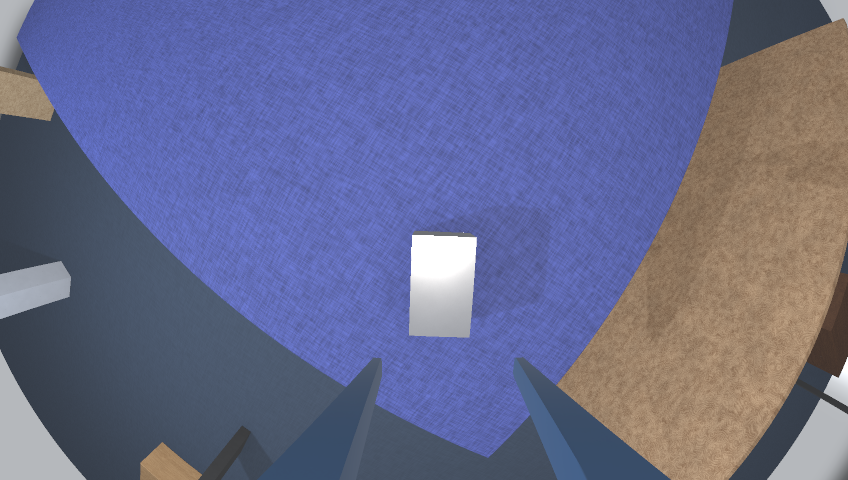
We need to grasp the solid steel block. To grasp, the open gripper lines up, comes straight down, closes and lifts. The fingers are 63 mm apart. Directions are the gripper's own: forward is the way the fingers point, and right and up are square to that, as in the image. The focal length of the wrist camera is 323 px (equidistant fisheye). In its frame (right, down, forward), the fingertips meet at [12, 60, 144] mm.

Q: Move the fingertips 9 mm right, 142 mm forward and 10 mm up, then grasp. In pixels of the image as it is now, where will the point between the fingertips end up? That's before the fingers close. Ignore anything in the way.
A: [450, 279]

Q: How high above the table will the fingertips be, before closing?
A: 13 mm

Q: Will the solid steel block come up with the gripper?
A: No.

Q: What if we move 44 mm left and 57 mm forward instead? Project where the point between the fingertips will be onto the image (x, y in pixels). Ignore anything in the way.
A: [374, 323]

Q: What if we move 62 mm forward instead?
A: [443, 322]

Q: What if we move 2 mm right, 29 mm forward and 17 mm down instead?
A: [448, 369]

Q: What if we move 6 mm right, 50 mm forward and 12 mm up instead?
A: [454, 309]
